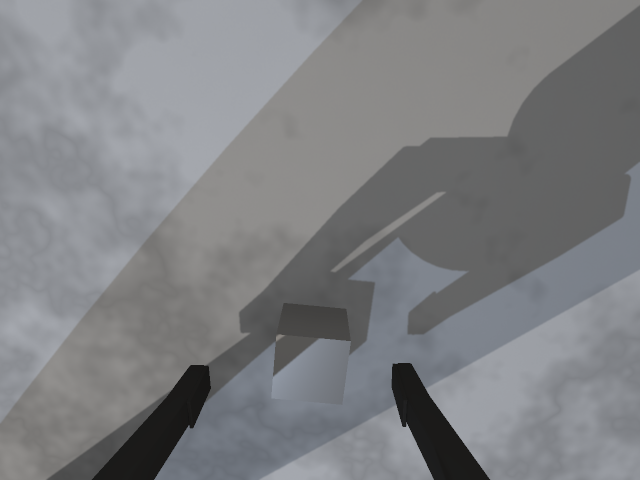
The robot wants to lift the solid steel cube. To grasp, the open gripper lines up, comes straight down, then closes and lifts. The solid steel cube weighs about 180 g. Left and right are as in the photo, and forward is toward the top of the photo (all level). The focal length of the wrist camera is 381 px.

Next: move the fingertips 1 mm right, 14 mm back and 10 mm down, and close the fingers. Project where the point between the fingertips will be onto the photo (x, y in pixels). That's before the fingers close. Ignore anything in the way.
(305, 390)

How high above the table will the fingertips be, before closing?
14 mm

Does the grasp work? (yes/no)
no

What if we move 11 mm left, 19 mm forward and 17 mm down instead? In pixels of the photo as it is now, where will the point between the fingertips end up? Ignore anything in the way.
(276, 315)
